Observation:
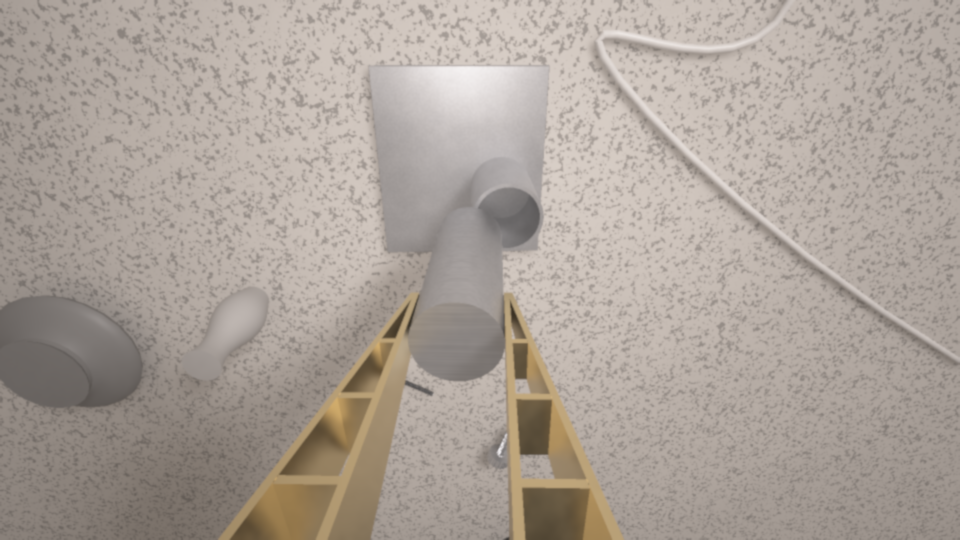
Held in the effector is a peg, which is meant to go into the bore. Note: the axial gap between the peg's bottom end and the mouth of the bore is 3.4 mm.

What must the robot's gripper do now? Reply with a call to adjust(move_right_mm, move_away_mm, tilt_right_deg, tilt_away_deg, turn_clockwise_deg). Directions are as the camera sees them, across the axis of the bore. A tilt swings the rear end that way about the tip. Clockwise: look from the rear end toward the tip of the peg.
adjust(15.0, -4.3, 3, 0, 0)
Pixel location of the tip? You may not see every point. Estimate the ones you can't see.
(469, 237)
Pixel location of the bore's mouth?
(507, 218)
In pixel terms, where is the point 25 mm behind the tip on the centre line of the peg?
(466, 268)
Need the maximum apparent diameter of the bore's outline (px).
65
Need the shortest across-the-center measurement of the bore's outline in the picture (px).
60
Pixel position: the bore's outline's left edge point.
(475, 222)
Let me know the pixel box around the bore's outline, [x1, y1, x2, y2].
[475, 187, 539, 247]
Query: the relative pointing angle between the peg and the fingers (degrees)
0.0
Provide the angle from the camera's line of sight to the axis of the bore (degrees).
21.6
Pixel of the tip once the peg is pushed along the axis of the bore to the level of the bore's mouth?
(469, 233)
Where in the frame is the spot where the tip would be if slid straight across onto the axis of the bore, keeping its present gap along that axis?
(508, 221)
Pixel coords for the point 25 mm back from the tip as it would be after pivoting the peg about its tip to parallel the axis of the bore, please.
(470, 267)
